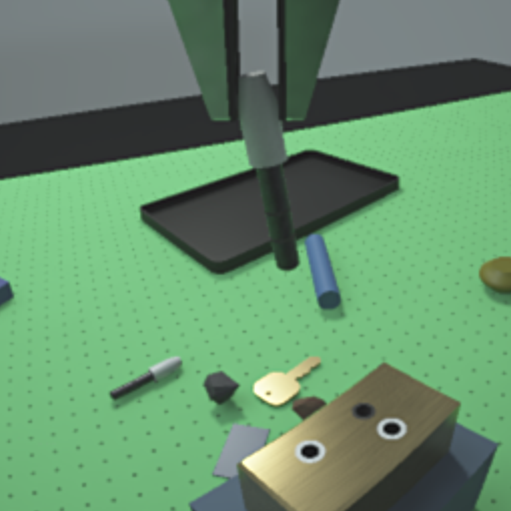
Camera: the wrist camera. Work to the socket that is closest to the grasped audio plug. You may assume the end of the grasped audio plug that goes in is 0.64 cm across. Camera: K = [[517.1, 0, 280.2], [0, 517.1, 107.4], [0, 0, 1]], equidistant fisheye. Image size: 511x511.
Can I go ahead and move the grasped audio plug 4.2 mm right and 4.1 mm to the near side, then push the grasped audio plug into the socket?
No. Swing the grasped audio plug's tail end 7° right, pivoting on its tip. Then make that move, and push it straight in.
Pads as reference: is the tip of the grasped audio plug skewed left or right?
Right
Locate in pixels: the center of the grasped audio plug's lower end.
(288, 267)
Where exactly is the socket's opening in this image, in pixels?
(310, 451)
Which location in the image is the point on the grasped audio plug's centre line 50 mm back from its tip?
(252, 79)
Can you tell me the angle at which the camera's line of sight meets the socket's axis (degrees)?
37°
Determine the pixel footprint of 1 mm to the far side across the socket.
2.2
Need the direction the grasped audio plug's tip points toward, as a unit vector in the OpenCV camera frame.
[0.17, 0.96, 0.22]
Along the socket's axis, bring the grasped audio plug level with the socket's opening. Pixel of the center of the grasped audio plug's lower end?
(297, 442)
